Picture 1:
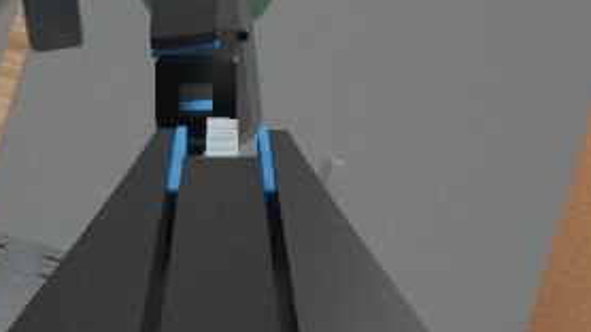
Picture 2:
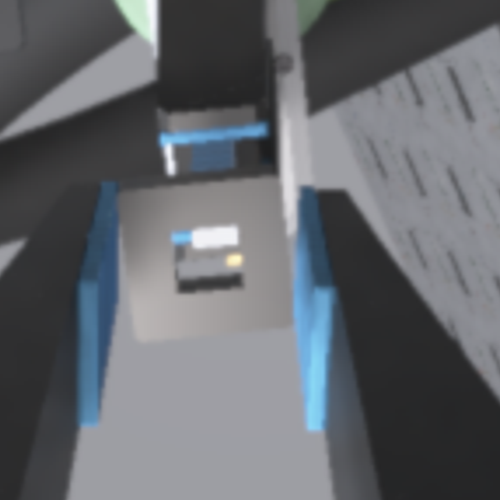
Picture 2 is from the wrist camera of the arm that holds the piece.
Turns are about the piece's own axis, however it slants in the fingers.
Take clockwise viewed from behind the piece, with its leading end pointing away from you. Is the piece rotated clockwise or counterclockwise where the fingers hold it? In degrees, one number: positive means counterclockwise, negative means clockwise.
7
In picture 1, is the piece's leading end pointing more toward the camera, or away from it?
toward
